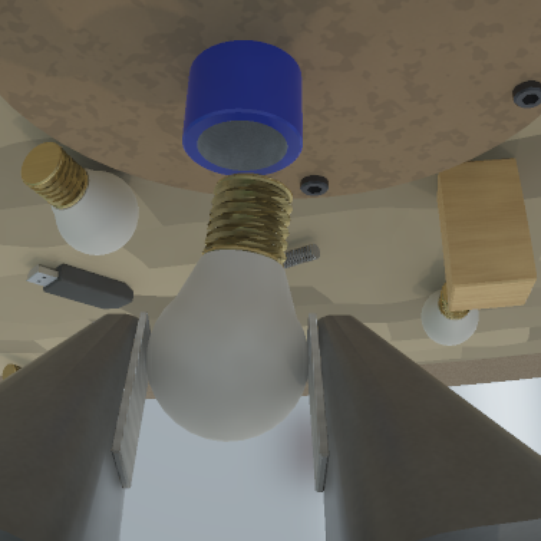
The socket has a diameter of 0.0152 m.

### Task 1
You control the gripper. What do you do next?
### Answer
Tilt the gripped bulb's back end 6.4° to the right and 2.2° nearer to the camera, pivoting on its leading end. Shift the gripped bulb 2 mm to the left and 6 mm nearer to the camera. Then slide it straight in.

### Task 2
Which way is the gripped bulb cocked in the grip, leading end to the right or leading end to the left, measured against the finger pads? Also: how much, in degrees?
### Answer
Right, 7.7°

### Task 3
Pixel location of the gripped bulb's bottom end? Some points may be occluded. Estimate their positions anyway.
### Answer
(254, 191)

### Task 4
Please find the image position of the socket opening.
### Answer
(242, 146)

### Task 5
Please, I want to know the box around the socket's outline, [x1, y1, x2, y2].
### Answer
[197, 120, 287, 170]

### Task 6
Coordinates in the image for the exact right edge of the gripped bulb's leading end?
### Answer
(293, 196)

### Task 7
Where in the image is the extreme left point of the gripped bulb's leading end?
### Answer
(215, 186)

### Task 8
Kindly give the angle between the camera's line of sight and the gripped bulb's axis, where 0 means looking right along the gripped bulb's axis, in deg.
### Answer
62.6°

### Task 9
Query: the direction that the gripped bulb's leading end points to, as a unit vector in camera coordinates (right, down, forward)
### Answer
[0.13, -0.89, 0.43]

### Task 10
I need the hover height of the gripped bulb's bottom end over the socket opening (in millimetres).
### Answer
5 mm

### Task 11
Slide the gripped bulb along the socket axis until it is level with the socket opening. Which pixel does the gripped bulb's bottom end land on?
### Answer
(255, 166)

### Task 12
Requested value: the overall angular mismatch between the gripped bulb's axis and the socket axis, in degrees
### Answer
6.8°
